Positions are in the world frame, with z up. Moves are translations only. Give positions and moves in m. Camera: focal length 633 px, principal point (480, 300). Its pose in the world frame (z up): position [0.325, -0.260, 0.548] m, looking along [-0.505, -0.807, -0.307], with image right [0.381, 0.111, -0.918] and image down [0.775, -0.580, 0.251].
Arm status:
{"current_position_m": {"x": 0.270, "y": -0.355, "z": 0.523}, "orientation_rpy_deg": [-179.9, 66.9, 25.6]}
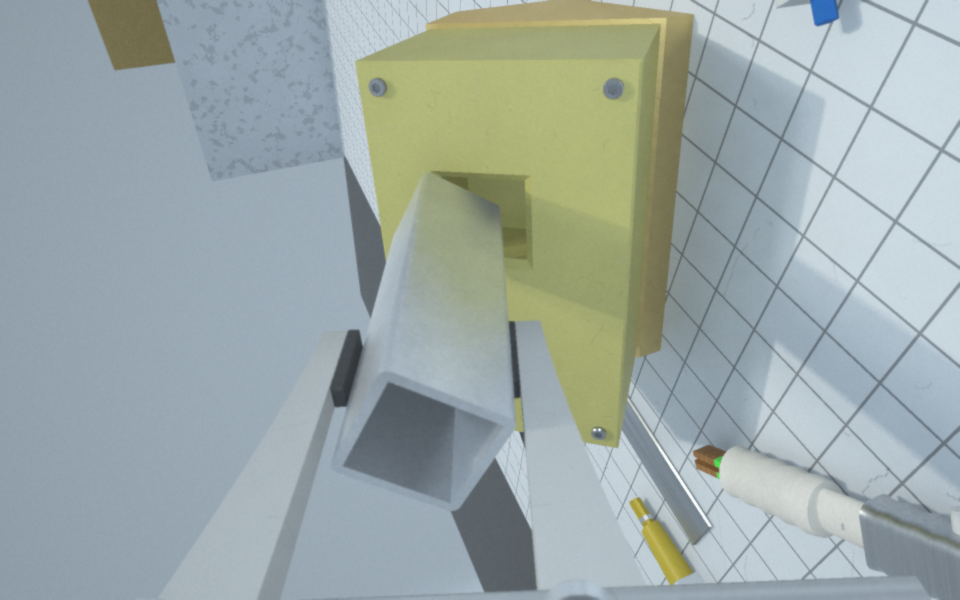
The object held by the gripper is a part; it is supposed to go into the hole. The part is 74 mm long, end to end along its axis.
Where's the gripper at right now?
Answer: {"x": 0.270, "y": -0.355, "z": 0.523}
